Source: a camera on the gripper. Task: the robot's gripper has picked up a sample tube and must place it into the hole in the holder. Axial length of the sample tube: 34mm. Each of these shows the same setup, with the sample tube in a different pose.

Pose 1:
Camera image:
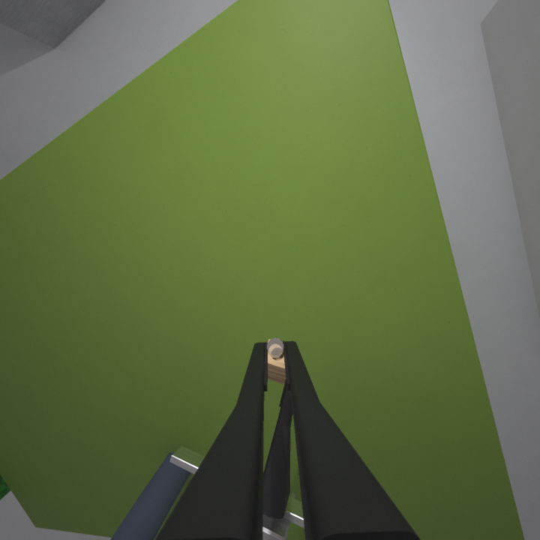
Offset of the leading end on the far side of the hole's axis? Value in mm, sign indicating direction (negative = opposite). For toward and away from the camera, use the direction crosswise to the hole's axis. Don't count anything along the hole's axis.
-7.5

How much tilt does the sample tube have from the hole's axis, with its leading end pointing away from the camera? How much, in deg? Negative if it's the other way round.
16

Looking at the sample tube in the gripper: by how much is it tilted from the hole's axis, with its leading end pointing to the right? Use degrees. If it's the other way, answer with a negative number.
-1

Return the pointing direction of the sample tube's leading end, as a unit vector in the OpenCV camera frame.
[0.02, 0.36, 0.93]

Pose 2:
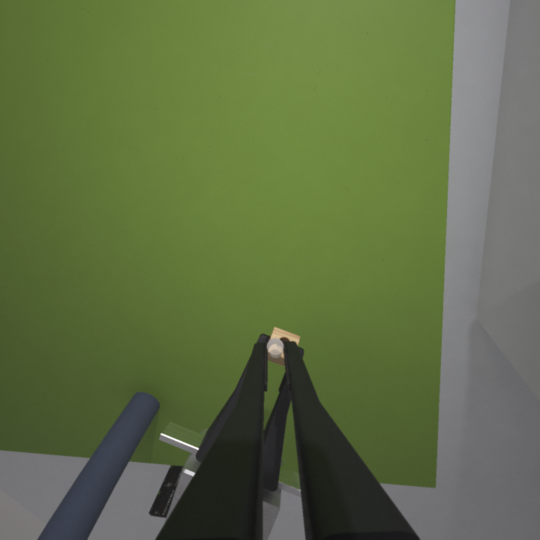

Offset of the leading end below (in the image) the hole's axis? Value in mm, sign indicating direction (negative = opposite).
5.8

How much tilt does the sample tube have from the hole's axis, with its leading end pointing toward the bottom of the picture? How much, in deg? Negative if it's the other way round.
-2

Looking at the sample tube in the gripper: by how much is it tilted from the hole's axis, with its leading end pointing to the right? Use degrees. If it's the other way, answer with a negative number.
6

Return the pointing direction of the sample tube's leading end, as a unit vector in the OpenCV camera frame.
[0.02, 0.36, 0.93]

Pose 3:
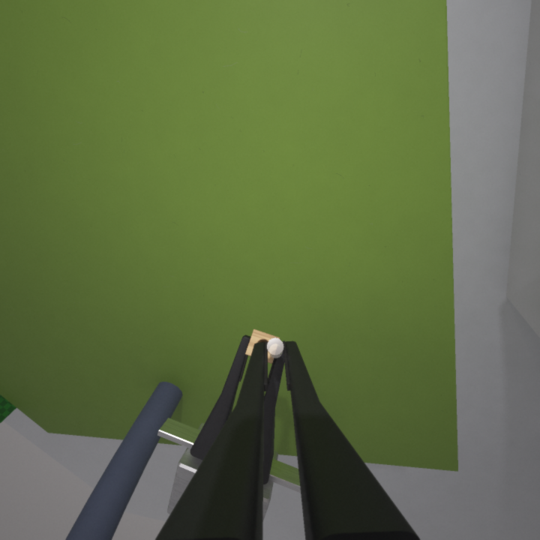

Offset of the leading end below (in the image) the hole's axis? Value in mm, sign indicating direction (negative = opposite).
4.1

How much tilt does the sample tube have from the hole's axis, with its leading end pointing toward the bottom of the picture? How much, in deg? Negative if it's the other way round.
1

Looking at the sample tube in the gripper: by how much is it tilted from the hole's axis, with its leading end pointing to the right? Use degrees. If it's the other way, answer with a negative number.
0

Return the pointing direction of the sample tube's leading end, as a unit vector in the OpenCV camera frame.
[0.02, 0.36, 0.93]

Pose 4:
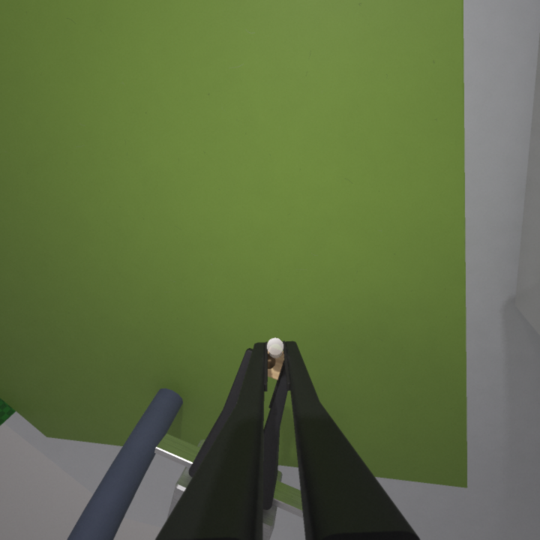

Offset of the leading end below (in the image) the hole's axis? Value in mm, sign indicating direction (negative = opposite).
-6.4

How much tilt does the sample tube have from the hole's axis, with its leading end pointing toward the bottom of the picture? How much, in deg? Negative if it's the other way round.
0

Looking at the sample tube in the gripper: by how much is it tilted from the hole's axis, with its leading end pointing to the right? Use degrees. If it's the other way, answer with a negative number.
0

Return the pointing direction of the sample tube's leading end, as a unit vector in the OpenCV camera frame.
[0.02, 0.36, 0.93]
